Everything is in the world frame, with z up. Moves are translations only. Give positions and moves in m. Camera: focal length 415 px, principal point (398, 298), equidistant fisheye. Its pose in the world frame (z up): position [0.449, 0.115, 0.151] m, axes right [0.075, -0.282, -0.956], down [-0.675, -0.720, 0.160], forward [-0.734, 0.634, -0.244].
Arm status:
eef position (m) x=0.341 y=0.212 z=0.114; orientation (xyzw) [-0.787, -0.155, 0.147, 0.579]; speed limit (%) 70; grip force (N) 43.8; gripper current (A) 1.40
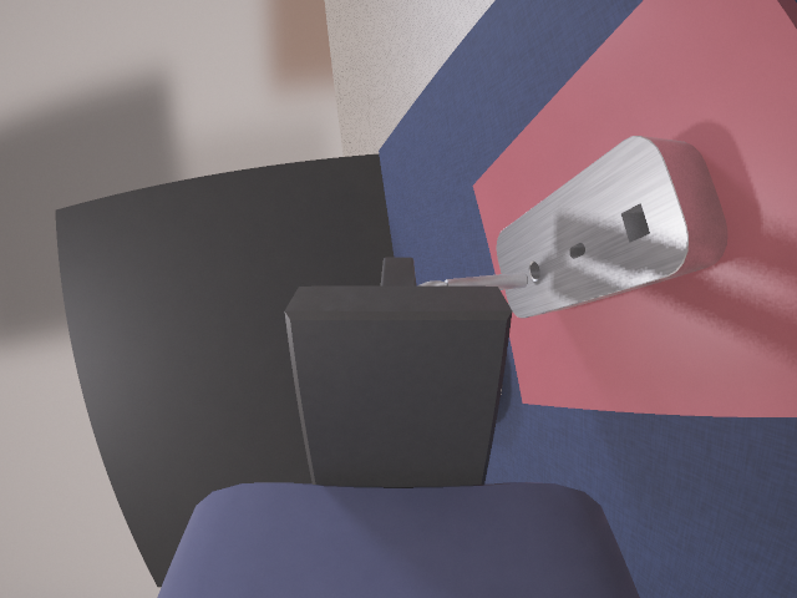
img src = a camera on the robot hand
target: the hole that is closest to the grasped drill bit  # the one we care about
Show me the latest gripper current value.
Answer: 1.40 A
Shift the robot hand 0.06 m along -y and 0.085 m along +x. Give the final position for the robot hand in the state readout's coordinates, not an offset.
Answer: x=0.426 y=0.152 z=0.114
